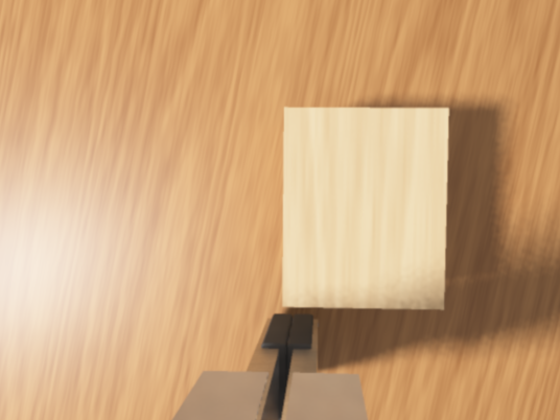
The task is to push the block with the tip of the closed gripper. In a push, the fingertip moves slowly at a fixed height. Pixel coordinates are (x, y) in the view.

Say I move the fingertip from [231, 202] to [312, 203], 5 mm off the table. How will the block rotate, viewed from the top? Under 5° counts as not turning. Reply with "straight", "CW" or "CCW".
straight
